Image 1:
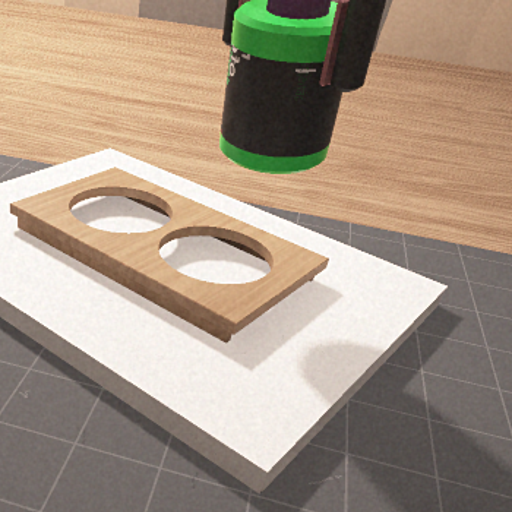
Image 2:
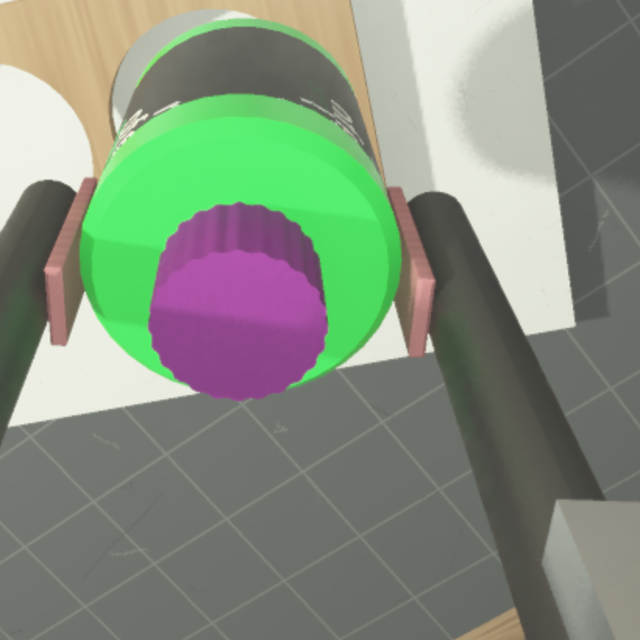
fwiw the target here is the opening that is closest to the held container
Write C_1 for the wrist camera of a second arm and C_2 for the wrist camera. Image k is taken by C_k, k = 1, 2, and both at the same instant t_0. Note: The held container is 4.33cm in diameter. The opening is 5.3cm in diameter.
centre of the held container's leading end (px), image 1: (271, 151)
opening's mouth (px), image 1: (215, 252)
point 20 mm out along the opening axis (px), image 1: (223, 212)
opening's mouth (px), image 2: (214, 115)
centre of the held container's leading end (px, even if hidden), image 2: (243, 126)
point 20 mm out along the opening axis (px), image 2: (208, 138)
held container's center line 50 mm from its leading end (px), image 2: (239, 267)
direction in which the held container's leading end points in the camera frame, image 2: [0.02, -0.39, 0.92]
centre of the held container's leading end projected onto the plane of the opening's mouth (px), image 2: (250, 71)
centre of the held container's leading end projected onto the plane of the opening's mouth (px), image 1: (247, 256)

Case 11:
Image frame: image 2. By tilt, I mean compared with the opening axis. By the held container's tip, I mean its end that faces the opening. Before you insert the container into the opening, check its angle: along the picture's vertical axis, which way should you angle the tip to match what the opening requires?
Down

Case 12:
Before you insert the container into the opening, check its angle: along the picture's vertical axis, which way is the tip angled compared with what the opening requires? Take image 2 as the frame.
Up

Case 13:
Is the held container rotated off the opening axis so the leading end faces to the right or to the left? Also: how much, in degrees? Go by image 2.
left, 1 degree

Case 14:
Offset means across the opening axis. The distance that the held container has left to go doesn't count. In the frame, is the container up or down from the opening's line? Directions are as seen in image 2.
It's up from the line in the frame.

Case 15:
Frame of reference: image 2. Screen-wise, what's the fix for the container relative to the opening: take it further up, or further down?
Take it further down on the screen.

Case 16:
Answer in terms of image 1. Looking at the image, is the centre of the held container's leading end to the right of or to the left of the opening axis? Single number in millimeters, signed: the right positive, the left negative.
14.3
